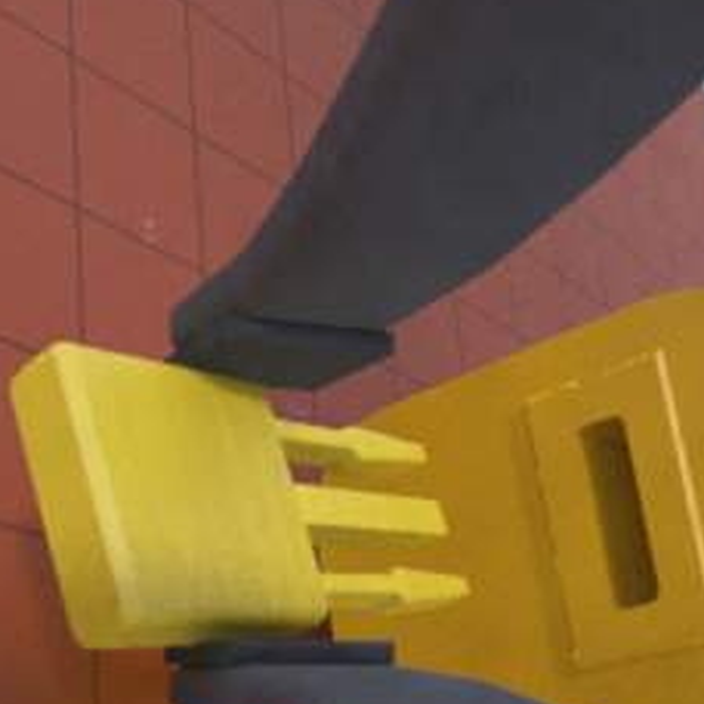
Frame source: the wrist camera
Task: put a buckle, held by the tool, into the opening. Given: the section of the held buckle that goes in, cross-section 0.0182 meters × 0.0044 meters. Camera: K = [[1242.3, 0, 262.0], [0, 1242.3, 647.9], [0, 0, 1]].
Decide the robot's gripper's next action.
Turn the buckle 6.7 degrees clockwise, as seen from its back end. Move the buckle 4.4 mm up in the image and 15.6 mm toward the camera. Then push it straight in.

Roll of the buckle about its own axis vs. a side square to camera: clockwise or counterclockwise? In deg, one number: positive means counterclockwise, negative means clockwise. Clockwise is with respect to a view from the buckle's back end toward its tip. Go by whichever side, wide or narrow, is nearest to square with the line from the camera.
26.9

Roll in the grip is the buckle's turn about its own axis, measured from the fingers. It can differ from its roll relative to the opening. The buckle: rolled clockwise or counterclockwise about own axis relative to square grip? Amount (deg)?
19.1 degrees counterclockwise
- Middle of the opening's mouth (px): (616,513)
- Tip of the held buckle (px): (427,526)
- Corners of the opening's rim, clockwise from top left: (572,430), (622,412), (662,600), (609,613)
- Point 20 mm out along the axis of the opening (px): (517,493)
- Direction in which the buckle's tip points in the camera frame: [0.63, -0.03, 0.78]
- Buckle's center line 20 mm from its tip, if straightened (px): (307,509)
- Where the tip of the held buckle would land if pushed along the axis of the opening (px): (475,533)
